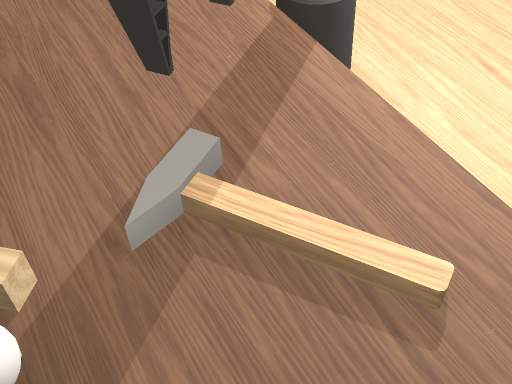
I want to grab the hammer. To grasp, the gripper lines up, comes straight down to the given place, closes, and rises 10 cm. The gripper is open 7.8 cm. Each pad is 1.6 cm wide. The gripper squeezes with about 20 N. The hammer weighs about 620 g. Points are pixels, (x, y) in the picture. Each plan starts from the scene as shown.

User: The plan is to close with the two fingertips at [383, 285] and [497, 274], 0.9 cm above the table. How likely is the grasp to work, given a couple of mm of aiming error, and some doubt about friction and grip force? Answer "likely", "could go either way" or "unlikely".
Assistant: unlikely

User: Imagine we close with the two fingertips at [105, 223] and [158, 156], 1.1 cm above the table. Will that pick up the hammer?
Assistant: No
